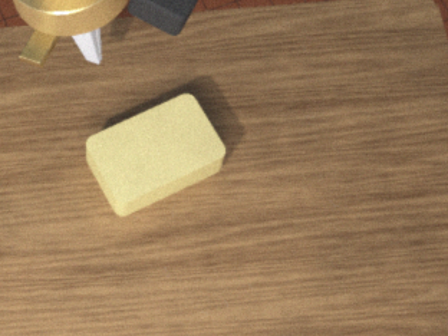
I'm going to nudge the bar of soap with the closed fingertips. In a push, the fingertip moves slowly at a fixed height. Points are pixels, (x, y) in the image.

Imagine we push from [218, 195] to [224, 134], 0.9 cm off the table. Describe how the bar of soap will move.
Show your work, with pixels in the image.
In the image, it goes mostly up.
The center of mass is at [154, 154].
The push's line passes right of the center of mass.
Pushing up, right of the center of mass, turns it counterclockwise.
Answer: It slides, and turns counterclockwise by about 25° (seen from above).
